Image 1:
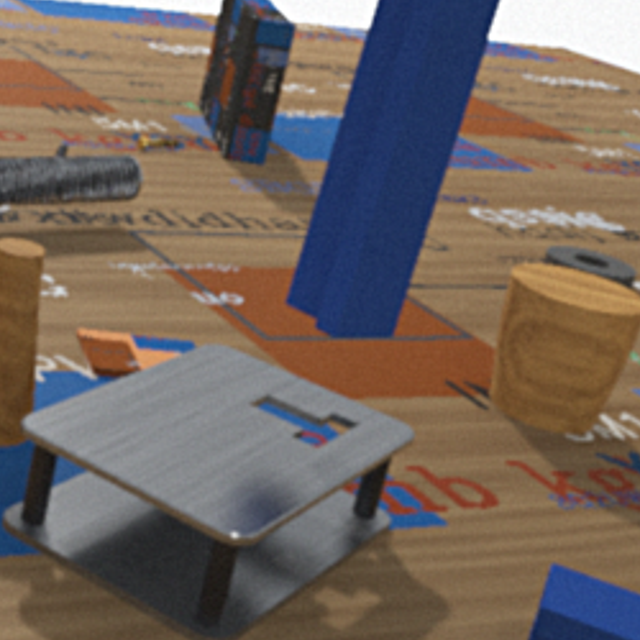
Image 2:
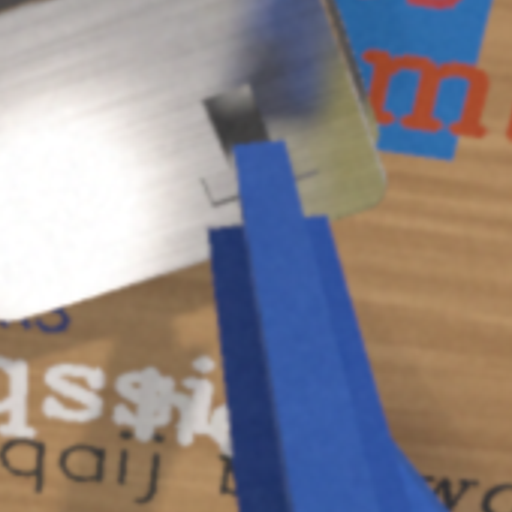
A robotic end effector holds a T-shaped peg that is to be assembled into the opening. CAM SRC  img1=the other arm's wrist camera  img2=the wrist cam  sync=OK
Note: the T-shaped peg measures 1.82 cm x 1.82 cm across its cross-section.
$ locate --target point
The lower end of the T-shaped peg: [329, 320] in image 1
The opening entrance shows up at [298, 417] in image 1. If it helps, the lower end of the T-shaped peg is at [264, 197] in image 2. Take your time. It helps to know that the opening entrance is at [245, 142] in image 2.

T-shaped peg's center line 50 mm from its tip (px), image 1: [403, 84]
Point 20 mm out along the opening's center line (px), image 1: [320, 328]
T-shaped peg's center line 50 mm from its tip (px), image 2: [303, 392]
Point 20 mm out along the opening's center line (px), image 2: [242, 200]
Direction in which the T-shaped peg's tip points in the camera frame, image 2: [-0.16, -0.54, 0.83]
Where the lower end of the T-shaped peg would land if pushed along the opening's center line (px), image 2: [265, 136]
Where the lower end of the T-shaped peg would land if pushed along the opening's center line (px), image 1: [306, 413]

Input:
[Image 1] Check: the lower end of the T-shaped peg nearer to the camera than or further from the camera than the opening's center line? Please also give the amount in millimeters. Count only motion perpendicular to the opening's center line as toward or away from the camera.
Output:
Further, 3 mm

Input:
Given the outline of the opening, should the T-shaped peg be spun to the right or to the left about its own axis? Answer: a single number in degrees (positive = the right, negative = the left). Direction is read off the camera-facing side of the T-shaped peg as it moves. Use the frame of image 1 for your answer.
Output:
15

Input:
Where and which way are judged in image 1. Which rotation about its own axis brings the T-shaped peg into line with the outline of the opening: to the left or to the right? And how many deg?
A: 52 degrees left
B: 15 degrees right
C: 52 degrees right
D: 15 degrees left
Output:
B

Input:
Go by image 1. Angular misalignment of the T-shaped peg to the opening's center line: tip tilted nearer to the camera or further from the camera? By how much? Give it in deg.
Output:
Nearer, 5 degrees

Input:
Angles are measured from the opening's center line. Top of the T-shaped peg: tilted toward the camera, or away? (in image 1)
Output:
Away

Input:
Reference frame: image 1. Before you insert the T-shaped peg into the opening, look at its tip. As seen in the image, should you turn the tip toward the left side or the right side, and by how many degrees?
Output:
The right side, 3 degrees

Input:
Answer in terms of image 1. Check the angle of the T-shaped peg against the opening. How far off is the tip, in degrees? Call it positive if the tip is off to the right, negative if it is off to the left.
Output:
-3°
